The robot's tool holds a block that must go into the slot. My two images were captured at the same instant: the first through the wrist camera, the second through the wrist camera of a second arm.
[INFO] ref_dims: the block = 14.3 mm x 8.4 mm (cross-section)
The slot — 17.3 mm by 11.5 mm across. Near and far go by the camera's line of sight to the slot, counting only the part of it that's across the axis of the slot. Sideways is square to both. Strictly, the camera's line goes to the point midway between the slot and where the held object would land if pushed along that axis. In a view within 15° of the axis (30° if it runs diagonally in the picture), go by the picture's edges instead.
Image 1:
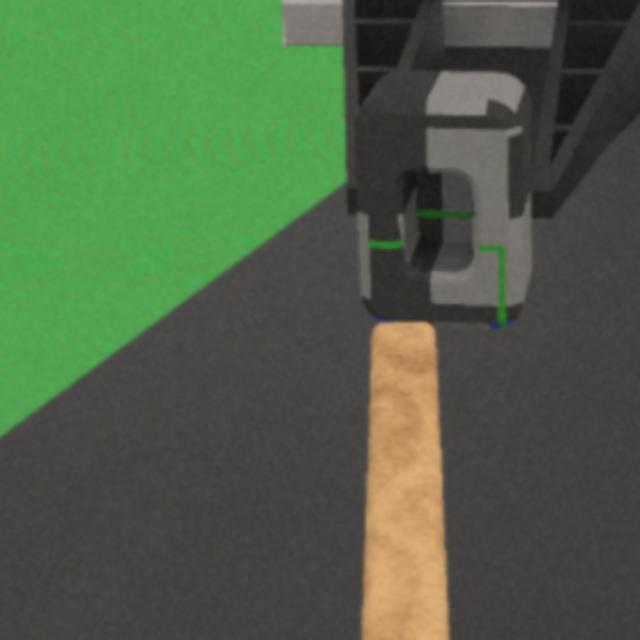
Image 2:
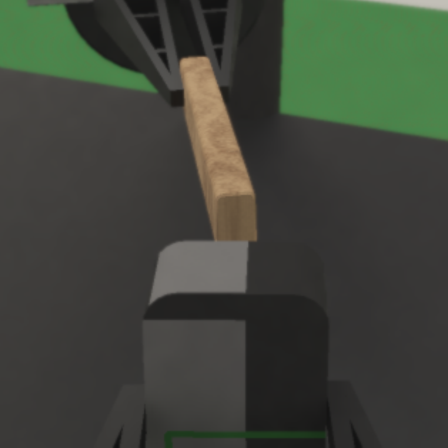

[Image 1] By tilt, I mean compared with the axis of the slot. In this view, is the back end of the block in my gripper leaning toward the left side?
No
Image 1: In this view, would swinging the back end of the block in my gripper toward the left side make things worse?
No
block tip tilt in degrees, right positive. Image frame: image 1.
-9
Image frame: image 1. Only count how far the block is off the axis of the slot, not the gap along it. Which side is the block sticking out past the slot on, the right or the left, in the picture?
right
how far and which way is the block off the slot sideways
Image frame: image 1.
3.3 mm right
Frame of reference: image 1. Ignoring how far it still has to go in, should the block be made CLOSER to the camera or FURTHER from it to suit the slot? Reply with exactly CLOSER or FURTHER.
CLOSER
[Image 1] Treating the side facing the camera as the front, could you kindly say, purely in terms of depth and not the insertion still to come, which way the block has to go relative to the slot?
Toward the front
